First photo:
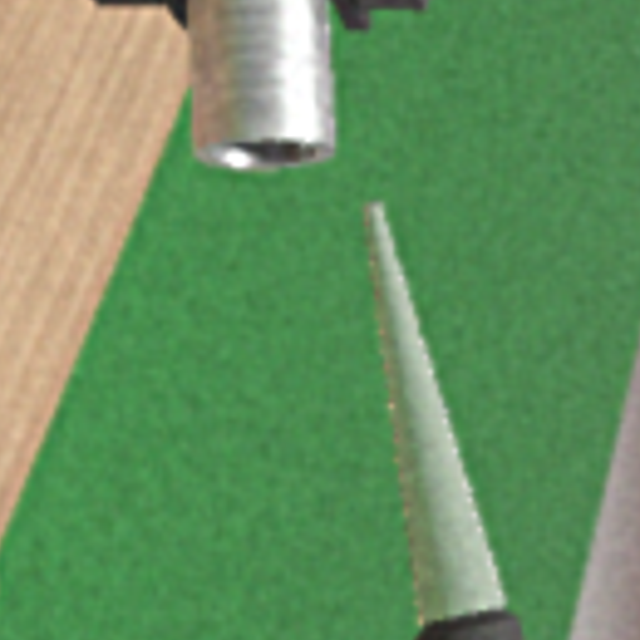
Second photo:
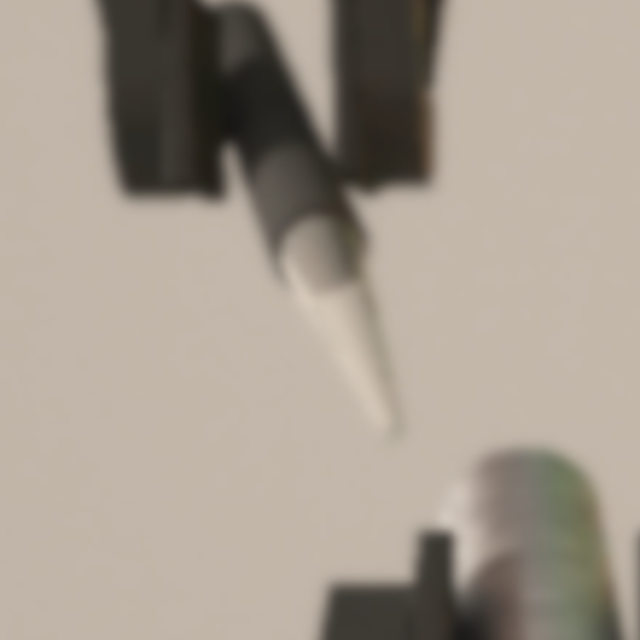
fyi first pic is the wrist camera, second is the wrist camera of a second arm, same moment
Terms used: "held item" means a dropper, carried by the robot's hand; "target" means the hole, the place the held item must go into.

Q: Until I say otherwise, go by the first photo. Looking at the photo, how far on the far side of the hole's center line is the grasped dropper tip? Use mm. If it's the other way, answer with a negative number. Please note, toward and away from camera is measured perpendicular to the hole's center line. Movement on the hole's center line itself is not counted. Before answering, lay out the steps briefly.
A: The first photo: tip at (371, 206), hole at (265, 153)
The second photo: tip at (395, 433), hole at (522, 516)
Let g be the gap along the axis, d the offset away from the first photo's camera, and s the offset to the right in the first photo
s ≈ 7.3 mm
In the first photo it looks 3.9 mm out along the axis: 0.97 g + 0.23 d - 0.01 s = 3.9
In the second photo it looks 6.4 mm out along the axis: 0.5 g - 0.86 d - 0.02 s = 6.4
Solving: g = 5.2 mm, d = -4.6 mm
Answer: -4.6

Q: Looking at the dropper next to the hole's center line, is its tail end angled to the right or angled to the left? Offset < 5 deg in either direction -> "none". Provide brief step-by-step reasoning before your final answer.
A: Tip at (371, 206)
30 mm back along its center line: (463, 619)
If it were straight, that would be at (394, 629)
The difference has a component of 69.5 px to the right
At about 14.35 px/mm, that's 69.5 / 14.35 = 4.8 mm
Its tail end leans asin(4.8 / 30) = 9° that way, so its tip points to the left
Answer: right
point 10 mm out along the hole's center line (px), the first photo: (272, 289)
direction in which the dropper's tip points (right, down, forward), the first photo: [-0.22, -0.97, 0.06]
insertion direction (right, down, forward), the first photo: [-0.06, -1.00, 0.07]
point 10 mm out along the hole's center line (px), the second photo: (512, 441)
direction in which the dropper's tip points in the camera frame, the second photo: [0.24, 0.38, -0.89]
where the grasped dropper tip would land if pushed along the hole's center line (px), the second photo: (397, 471)
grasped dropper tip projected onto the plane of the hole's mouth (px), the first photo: (367, 135)
